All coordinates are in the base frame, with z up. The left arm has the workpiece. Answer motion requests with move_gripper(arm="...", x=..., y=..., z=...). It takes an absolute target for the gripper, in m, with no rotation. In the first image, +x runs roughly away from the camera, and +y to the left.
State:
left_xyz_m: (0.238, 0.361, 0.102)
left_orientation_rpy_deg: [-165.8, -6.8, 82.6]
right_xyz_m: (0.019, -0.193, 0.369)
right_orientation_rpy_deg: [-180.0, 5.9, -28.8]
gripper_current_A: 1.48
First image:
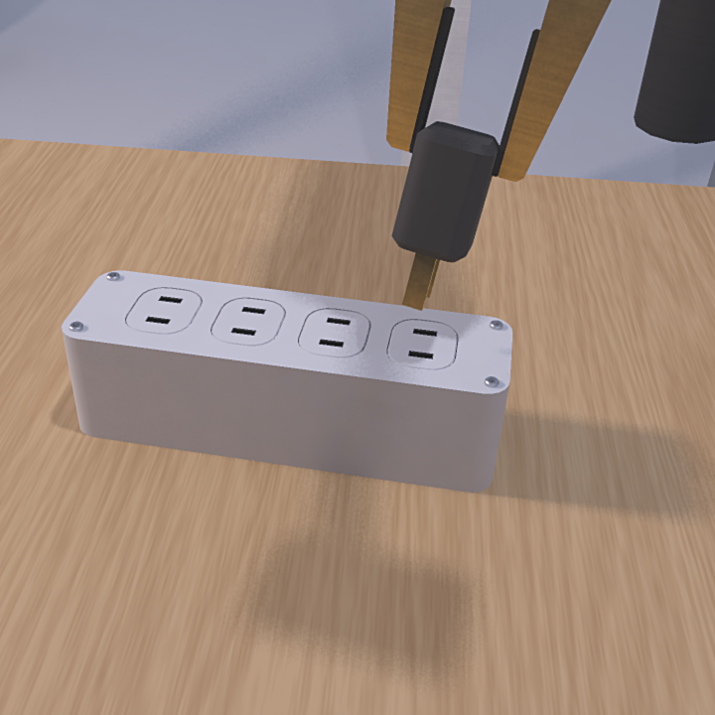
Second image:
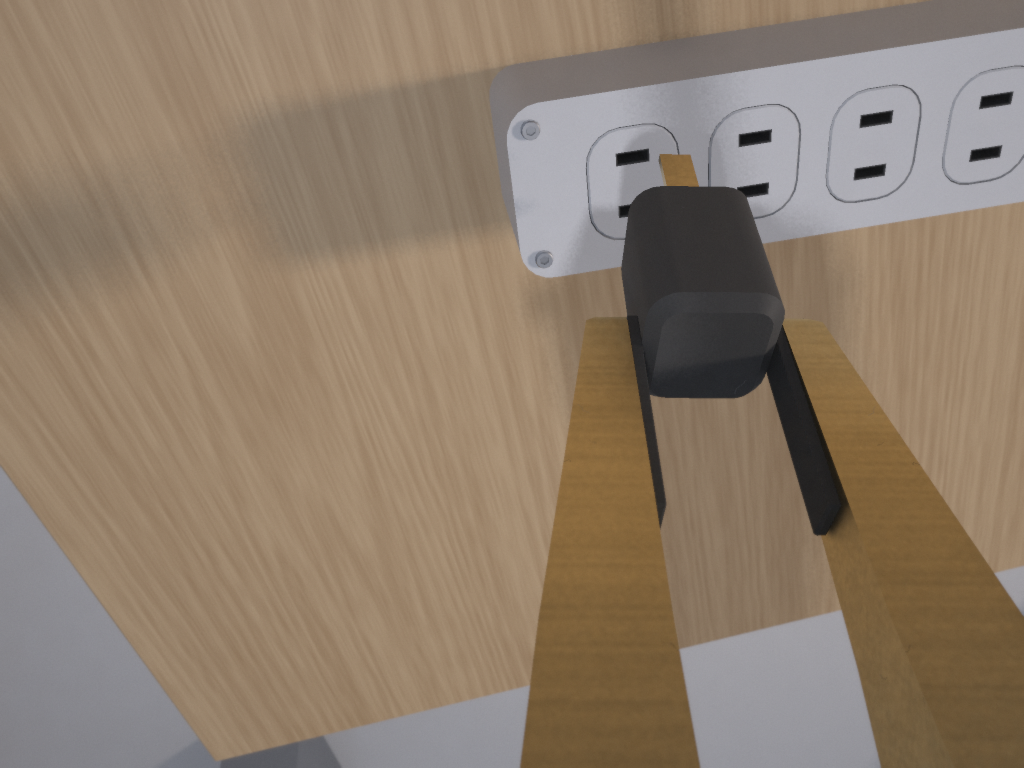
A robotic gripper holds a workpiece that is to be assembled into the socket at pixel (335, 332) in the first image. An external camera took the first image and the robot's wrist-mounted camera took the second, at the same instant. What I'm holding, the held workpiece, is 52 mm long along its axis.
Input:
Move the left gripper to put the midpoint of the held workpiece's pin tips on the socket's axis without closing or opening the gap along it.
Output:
move_gripper(arm="left", x=0.244, y=0.387, z=0.102)
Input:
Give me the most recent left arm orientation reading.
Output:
[-165.8, -6.8, 82.6]
